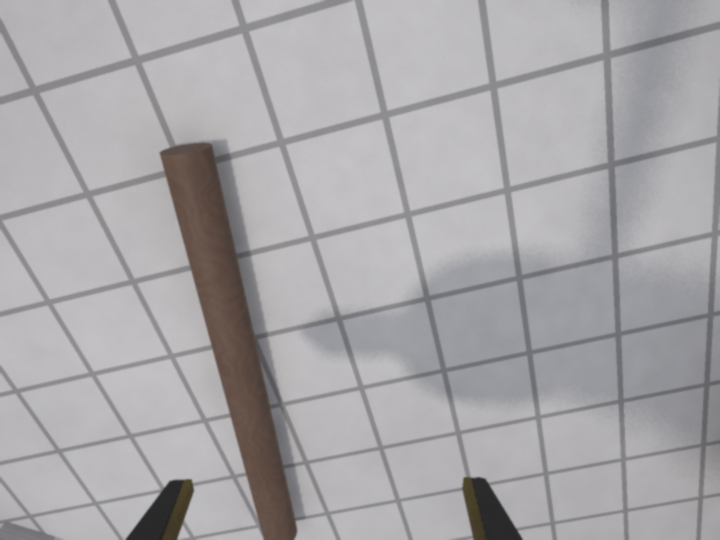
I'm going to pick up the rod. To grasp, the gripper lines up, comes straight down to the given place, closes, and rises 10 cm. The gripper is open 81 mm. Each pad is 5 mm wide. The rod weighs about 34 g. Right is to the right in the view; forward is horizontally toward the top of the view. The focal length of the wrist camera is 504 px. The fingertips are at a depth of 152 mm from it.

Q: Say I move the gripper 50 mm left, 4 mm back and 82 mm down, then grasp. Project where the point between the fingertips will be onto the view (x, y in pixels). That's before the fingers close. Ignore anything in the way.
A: [227, 341]

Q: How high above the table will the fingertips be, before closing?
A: 4 mm

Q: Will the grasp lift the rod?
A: Yes.
